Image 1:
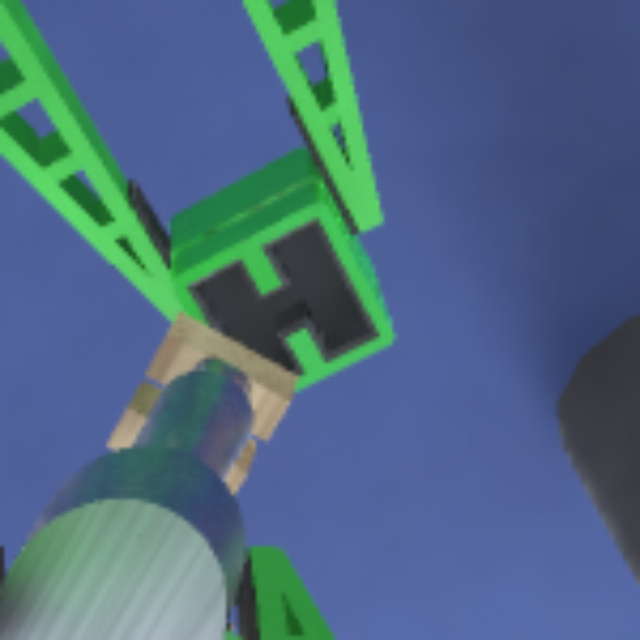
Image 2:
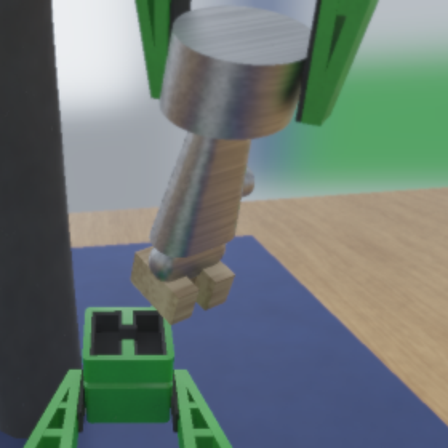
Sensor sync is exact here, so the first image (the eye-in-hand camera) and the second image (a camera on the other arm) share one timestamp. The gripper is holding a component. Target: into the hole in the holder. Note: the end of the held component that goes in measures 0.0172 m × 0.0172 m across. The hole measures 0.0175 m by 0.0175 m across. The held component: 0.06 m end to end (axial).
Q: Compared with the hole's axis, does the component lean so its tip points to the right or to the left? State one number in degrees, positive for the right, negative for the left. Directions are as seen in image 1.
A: 10
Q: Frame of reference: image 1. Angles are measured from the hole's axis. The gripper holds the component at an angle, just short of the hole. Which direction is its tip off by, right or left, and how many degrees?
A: Right, 10 degrees
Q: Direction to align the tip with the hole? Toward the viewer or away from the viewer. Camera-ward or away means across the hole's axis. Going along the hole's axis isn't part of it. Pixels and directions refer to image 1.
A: toward
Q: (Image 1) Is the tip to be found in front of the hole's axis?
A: no
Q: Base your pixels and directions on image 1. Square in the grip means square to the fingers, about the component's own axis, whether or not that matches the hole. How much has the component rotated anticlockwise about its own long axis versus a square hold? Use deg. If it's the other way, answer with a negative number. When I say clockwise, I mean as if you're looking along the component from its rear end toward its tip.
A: -26
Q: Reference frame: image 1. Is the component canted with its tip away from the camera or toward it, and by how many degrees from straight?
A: Tip away from the camera, 7°
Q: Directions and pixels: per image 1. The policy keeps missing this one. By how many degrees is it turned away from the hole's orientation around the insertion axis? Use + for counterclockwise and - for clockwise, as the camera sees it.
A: 34°
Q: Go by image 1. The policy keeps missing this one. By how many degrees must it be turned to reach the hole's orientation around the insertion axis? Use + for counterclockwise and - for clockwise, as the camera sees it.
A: -34°
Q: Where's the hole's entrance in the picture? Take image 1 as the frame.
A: [284, 311]
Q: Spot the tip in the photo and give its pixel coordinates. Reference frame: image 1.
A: [209, 396]
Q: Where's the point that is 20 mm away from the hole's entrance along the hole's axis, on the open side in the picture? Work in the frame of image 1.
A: [296, 378]
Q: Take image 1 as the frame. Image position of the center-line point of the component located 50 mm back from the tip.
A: [130, 573]
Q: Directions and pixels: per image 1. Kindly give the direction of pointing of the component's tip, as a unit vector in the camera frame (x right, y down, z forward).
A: [0.20, -0.47, 0.86]
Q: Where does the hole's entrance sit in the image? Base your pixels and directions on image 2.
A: [127, 332]
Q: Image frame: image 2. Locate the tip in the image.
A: [177, 293]
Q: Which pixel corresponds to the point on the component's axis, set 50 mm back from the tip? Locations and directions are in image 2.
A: [230, 94]
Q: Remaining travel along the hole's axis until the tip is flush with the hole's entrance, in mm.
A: 11.1 mm
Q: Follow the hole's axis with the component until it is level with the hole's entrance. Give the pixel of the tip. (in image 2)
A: [174, 329]
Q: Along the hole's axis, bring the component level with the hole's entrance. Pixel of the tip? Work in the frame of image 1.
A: [206, 359]
